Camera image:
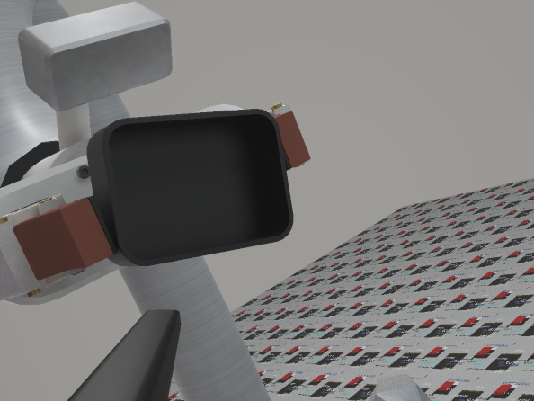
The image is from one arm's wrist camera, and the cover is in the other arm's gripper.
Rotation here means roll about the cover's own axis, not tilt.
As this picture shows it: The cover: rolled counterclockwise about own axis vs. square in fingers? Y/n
no
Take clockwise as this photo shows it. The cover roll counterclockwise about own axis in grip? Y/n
no
